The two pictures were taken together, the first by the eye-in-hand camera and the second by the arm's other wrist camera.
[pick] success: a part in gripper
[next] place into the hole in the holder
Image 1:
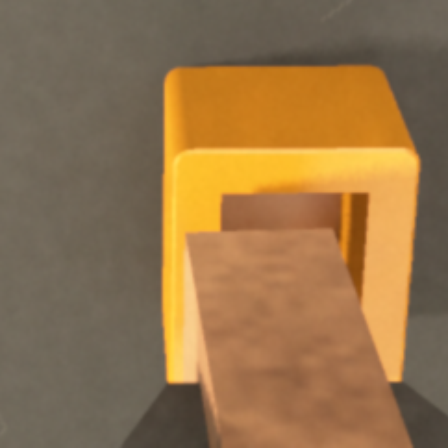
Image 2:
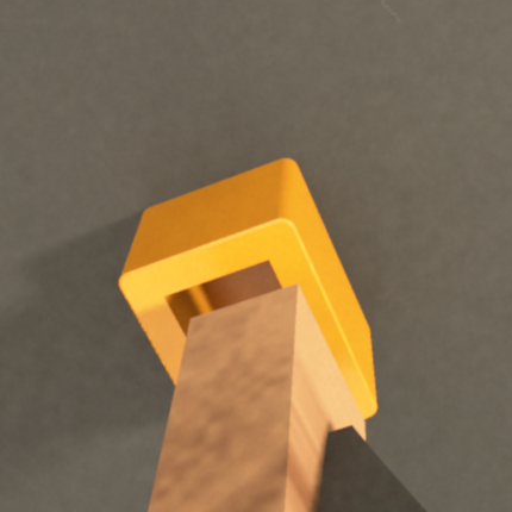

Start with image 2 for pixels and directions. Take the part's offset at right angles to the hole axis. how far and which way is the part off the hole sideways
4.7 mm right
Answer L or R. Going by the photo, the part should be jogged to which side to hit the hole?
L
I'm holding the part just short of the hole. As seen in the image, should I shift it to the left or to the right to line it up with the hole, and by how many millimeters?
To the left, 4.7 mm
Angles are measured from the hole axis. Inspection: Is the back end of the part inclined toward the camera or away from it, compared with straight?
The back end is inclined 3° away from the camera.
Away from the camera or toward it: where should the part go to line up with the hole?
Away from it
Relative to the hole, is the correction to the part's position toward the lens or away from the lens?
Away from the lens
